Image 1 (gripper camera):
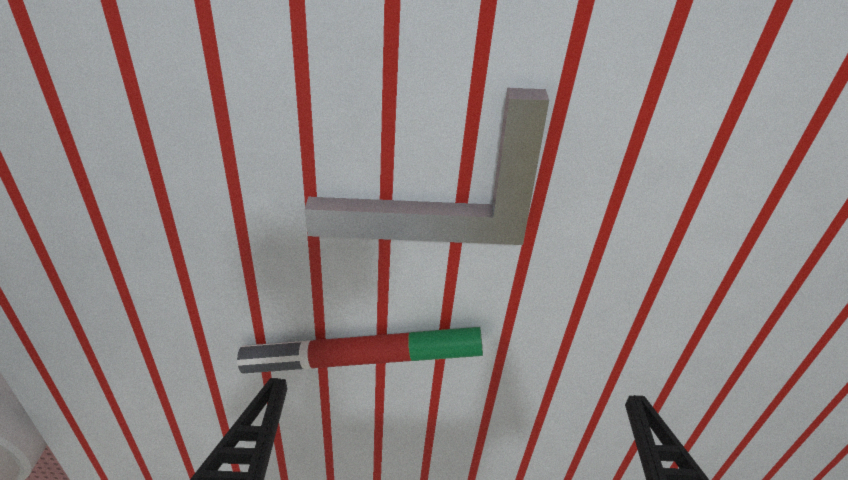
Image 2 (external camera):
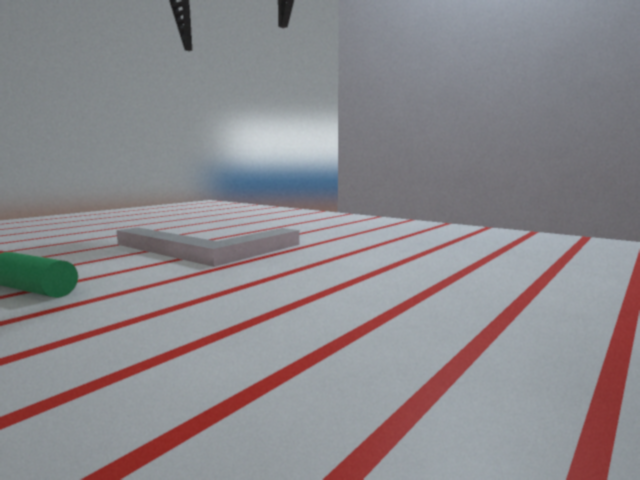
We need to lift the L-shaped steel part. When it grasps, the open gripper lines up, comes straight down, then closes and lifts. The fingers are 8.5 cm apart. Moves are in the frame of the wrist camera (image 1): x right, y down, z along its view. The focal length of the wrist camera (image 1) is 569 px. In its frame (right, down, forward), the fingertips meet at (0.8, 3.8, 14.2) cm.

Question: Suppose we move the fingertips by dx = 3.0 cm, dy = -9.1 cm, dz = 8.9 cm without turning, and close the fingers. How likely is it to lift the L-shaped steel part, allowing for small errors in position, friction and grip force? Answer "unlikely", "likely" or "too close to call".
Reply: likely
